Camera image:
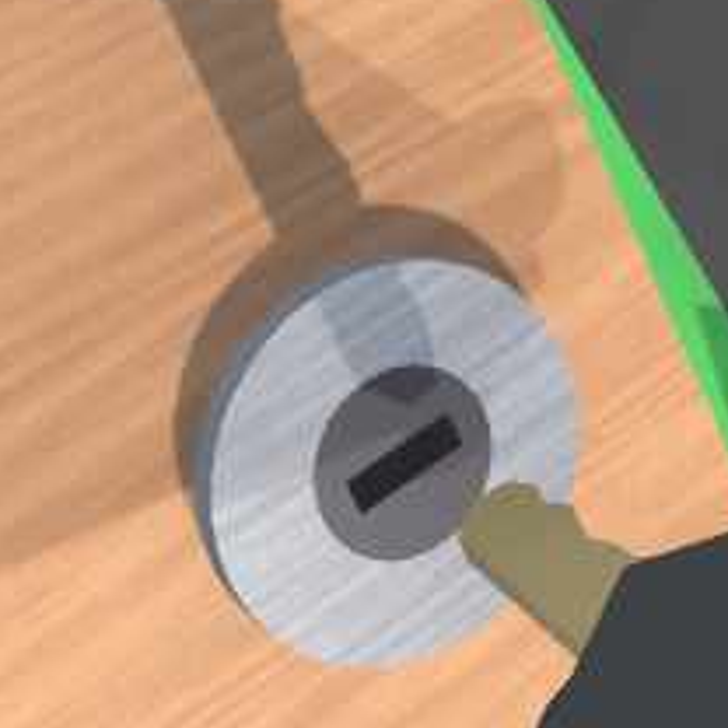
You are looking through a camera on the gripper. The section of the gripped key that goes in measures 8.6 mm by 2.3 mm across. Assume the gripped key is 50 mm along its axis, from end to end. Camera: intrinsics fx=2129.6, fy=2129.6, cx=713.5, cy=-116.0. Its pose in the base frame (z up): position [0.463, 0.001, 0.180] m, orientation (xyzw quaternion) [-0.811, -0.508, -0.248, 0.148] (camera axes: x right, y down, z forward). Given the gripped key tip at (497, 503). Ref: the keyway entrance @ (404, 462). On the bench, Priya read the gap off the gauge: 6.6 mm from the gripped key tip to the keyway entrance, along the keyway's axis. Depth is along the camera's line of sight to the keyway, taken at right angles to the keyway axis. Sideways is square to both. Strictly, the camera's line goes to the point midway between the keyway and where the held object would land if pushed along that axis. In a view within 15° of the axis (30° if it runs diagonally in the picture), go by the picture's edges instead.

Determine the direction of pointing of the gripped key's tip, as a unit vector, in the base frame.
[-0.01, 0.10, -1.00]
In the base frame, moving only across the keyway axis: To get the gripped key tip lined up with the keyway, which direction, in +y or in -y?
-y
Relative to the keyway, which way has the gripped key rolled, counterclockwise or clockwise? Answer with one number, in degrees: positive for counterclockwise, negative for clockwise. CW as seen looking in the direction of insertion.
-1
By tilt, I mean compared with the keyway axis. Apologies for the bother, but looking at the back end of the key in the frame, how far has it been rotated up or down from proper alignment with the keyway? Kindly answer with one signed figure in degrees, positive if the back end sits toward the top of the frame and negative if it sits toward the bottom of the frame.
-5°
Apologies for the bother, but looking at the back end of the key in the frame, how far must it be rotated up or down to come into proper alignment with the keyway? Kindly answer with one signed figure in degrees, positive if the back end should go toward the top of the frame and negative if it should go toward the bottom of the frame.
+5°
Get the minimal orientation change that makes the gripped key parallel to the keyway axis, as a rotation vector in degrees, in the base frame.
[-6, 0, 0]
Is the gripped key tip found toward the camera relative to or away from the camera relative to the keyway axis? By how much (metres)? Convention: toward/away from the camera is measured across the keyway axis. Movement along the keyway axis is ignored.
Away, 0.0047 m
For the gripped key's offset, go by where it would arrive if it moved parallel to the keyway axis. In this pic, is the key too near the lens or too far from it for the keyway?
Too far
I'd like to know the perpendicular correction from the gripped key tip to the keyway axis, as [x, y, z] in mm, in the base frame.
[-3.7, -3.0, 0.0]
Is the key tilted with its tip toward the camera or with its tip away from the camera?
It's tilted 3° with its tip away from the camera.
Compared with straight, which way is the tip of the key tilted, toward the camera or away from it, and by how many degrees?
Away from the camera, 3°
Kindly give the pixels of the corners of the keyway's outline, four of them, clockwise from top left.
(345, 481), (447, 411), (462, 444), (361, 515)
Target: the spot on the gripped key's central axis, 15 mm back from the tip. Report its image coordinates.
(584, 573)
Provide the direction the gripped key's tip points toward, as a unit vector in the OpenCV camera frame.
[-0.48, -0.06, 0.88]
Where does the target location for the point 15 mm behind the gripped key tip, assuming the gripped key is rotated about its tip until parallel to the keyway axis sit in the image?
(601, 559)
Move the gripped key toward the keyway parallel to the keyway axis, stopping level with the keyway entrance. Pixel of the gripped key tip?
(456, 481)
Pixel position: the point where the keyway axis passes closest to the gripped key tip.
(444, 484)
